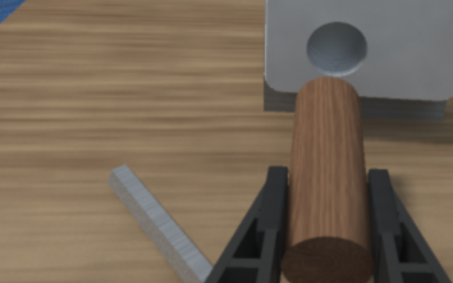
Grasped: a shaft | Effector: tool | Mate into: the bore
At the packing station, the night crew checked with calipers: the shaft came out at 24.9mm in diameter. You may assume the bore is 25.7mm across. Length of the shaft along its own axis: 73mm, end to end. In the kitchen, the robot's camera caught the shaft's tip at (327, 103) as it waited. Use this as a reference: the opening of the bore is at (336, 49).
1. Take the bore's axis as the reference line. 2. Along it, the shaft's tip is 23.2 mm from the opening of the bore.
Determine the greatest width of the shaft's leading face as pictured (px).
64
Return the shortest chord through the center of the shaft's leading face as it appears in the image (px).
51
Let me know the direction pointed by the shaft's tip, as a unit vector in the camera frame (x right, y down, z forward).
[0.02, -0.52, 0.85]
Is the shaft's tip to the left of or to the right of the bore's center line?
Left
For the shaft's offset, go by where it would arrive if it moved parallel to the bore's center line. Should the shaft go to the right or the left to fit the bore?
It should go to the right.
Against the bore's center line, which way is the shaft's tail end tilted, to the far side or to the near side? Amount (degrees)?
3° to the far side
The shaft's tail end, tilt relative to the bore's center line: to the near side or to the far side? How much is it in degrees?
3° to the far side
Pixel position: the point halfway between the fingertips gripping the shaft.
(327, 191)
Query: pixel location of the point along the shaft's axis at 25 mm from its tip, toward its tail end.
(327, 146)
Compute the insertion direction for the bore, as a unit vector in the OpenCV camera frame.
[0.01, -0.47, 0.88]
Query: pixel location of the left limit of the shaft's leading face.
(295, 103)
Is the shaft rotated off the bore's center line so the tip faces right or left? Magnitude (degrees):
0°
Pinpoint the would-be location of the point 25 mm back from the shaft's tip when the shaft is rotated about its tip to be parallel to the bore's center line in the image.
(328, 143)
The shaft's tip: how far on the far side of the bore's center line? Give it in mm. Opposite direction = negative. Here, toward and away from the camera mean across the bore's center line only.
11.1
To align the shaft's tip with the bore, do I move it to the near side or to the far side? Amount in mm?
11.1 mm to the near side
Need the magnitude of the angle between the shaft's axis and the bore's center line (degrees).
3
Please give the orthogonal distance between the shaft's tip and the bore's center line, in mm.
11.9
